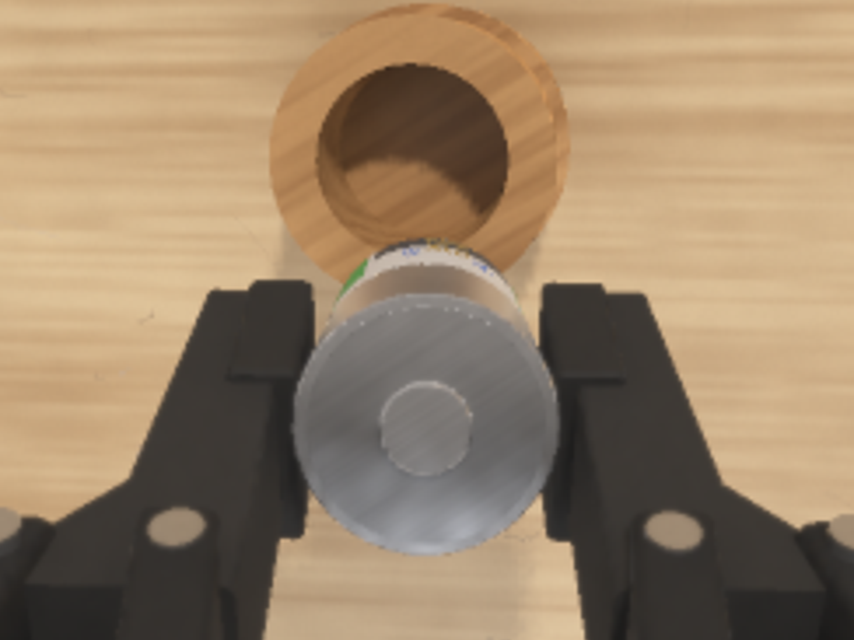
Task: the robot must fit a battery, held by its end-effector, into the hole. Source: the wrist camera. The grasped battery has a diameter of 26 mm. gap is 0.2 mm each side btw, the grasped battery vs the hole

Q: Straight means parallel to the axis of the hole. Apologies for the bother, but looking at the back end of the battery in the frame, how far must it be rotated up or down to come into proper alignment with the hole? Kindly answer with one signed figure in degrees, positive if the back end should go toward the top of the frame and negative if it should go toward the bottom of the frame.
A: -3°
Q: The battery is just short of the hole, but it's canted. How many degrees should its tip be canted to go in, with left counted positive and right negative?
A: -5°
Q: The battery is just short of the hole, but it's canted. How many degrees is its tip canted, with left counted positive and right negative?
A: +5°
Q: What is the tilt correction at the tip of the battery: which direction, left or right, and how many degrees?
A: Right, 5°
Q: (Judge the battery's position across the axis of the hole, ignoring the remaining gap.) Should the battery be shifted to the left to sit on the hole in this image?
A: Yes
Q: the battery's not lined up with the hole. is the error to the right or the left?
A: to the right
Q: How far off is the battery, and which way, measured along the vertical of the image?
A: 23.1 mm toward the bottom
